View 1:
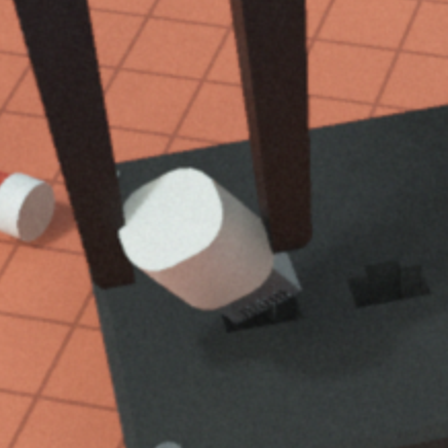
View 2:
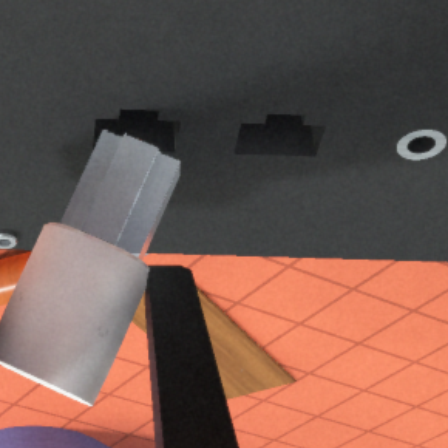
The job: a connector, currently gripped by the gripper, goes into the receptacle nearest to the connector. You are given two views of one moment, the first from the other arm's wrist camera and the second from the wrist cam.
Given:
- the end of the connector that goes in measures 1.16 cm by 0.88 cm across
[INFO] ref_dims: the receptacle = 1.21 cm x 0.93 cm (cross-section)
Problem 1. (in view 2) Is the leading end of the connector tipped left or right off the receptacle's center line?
right

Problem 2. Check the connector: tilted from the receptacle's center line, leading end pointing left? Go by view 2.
no

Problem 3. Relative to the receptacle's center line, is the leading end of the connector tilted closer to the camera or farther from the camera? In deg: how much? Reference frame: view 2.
21° closer

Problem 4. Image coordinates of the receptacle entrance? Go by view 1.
(260, 310)

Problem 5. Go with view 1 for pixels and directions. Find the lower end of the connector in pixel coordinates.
(262, 289)

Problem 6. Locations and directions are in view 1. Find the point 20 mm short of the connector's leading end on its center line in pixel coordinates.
(211, 250)

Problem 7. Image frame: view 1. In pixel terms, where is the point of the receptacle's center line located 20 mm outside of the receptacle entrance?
(250, 214)

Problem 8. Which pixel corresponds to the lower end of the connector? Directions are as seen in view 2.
(142, 151)

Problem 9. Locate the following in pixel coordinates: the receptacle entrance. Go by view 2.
(136, 135)

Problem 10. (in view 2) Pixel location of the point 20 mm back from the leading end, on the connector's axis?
(84, 280)

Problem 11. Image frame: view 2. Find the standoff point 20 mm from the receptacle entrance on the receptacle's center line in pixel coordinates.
(140, 253)

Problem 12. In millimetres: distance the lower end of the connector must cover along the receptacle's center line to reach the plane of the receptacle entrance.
4 mm

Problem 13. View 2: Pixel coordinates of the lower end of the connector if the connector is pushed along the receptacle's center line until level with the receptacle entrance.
(141, 131)

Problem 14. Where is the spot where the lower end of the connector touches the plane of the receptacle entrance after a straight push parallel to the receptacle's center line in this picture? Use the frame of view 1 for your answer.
(264, 305)

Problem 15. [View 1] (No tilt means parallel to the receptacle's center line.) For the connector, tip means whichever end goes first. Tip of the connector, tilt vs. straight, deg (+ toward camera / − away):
-27°

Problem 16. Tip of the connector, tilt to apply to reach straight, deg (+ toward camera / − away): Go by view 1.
27°
